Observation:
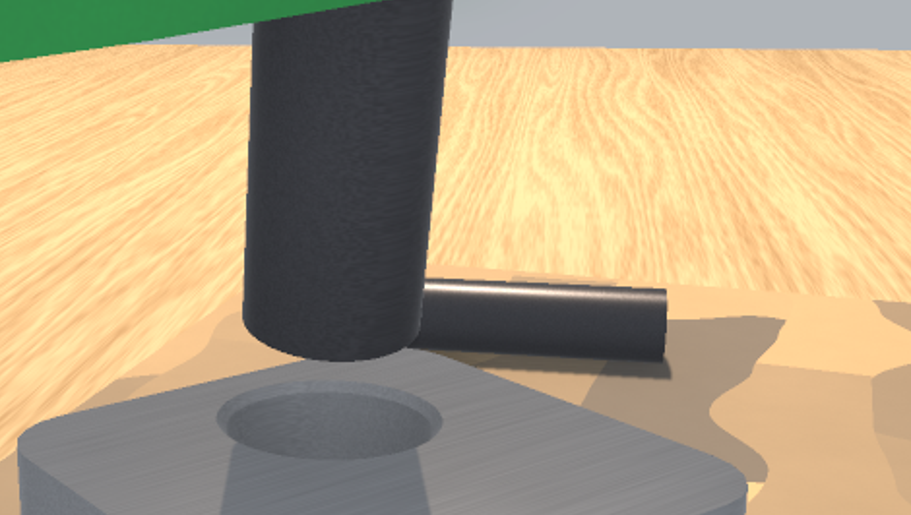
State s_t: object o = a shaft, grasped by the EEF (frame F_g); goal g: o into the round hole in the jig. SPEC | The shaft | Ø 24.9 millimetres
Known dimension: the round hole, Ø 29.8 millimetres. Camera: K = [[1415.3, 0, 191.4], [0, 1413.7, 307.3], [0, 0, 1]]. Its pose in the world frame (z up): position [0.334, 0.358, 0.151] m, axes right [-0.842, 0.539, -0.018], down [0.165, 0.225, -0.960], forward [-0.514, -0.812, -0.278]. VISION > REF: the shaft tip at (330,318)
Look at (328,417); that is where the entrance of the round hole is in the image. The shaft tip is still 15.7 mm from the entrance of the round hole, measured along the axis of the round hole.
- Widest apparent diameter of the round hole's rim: 206 px
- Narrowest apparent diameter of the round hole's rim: 72 px
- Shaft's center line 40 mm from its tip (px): (349,40)
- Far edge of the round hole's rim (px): (329,383)
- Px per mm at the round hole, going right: 6.9
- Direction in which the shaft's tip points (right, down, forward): [-0.02, 0.89, 0.46]
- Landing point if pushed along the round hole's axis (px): (329,423)
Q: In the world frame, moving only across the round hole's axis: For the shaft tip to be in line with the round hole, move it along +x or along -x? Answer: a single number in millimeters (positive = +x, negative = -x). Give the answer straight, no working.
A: -1.5
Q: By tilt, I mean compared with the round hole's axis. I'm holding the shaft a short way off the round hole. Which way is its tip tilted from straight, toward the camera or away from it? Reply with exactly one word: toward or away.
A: away
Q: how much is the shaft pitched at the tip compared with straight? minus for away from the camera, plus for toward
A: -10.7°
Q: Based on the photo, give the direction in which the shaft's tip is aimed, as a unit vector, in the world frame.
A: [-0.07, -0.18, -0.98]
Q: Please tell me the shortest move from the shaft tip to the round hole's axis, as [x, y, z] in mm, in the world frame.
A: [-1.5, -2.2, 0.0]
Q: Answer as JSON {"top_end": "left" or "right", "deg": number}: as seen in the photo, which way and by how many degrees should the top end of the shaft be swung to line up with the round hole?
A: {"top_end": "left", "deg": 3.0}
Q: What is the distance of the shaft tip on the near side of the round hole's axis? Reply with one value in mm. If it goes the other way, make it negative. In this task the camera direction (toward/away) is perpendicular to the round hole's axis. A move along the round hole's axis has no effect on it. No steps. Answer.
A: 2.6
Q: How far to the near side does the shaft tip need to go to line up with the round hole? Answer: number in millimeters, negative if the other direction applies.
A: -2.6
